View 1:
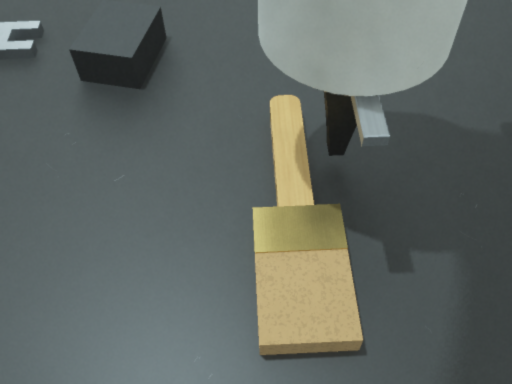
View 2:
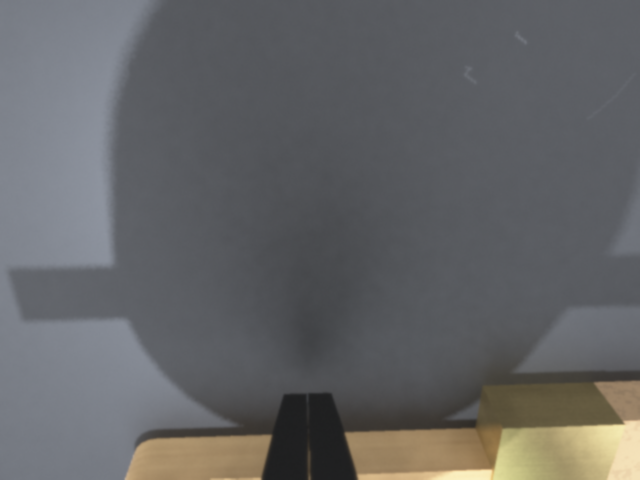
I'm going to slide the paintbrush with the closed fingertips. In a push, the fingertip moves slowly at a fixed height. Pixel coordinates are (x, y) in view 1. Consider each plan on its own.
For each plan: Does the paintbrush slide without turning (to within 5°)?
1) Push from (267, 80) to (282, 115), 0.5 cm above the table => Yes
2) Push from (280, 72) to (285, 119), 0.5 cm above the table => Yes
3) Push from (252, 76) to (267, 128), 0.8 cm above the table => Yes
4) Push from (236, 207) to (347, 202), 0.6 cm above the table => No
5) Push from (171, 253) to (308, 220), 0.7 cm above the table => Yes
